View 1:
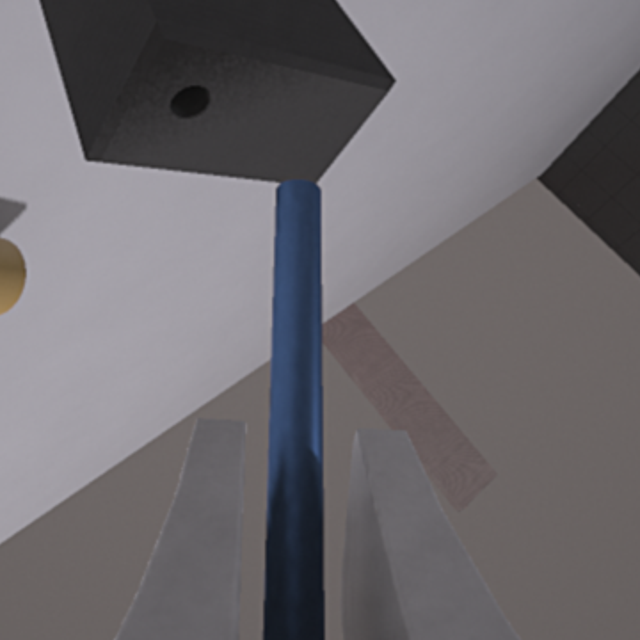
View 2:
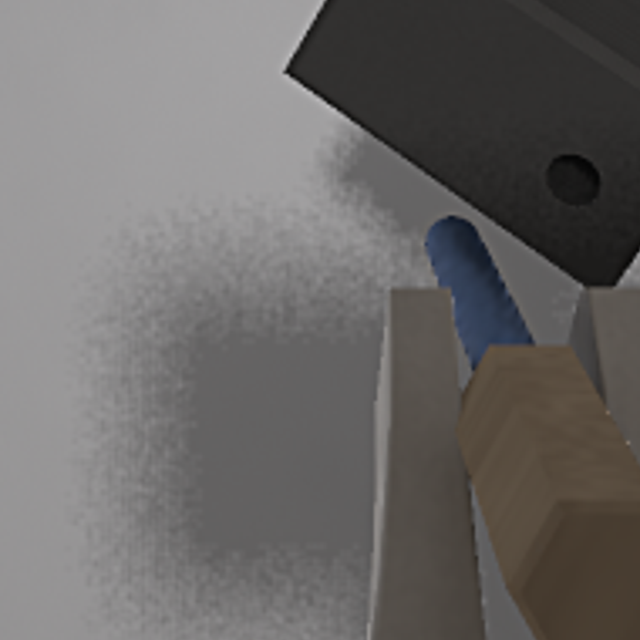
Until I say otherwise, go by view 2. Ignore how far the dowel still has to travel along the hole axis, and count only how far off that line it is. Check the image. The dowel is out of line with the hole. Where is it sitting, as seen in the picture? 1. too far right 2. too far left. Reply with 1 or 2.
2
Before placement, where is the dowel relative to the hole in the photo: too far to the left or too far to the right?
It's too far to the left.
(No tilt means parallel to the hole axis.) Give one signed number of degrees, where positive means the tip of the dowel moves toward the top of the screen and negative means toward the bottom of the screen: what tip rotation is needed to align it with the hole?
10.5
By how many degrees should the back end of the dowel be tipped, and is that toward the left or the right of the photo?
22.3°, toward the left.
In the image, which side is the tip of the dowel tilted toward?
Left
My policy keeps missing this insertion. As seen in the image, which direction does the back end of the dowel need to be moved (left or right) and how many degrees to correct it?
Left, 22.3 degrees
